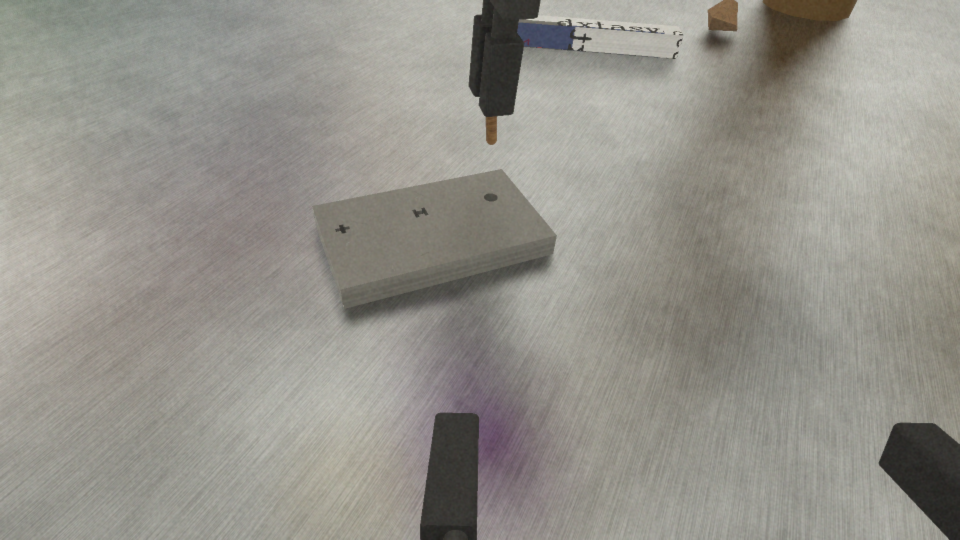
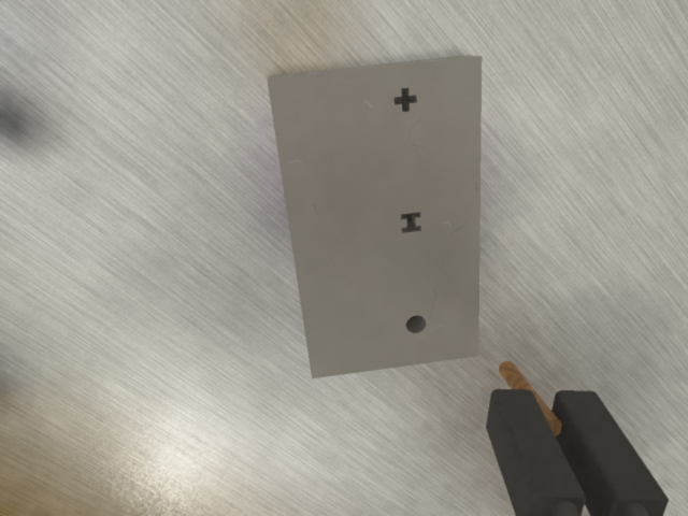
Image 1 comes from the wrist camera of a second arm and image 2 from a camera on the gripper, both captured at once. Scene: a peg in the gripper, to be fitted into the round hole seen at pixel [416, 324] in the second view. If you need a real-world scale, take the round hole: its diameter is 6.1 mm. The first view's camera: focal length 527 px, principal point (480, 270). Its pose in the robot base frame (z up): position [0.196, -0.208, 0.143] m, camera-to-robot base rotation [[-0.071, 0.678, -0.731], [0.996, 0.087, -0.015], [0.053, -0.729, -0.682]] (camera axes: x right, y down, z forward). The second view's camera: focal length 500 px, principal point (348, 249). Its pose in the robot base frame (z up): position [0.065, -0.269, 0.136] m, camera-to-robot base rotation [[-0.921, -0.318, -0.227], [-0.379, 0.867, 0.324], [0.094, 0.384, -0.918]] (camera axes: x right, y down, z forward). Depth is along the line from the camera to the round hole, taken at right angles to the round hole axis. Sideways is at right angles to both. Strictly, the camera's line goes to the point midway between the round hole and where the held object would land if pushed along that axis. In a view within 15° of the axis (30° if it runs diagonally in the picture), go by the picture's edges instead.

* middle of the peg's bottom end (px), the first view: (491, 144)
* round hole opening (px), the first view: (490, 197)
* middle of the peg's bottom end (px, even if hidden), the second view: (504, 365)
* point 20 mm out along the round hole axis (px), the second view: (432, 364)
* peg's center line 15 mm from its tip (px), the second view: (527, 395)
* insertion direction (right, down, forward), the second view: [-0.09, -0.38, 0.92]
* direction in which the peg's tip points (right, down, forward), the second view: [-0.10, -0.31, 0.95]
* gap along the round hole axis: 11.9 mm
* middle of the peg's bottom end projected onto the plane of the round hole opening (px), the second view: (489, 342)
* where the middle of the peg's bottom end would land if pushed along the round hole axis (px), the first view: (489, 166)

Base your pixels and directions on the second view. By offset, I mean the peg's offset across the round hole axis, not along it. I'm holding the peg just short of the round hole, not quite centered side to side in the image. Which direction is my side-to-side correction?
Leftward.

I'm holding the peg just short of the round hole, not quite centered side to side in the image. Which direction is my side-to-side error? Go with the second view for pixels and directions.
Rightward.

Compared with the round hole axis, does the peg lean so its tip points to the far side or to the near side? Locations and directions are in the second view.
far side

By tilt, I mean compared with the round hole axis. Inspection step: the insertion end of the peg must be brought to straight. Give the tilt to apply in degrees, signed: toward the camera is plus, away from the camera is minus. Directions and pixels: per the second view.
4.1°

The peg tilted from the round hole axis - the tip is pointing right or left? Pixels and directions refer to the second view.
left

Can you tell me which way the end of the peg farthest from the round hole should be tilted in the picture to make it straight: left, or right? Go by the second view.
Left

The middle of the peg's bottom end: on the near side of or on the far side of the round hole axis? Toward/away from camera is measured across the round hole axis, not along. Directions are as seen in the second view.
far side

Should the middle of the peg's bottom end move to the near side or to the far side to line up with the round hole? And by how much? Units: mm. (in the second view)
near side, 17.8 mm

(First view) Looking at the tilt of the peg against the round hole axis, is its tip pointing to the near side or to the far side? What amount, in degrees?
far side, 1.5°

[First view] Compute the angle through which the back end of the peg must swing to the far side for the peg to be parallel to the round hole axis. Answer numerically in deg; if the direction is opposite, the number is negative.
+1.5

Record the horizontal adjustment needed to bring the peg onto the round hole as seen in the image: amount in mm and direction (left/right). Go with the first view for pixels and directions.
1.5 mm right
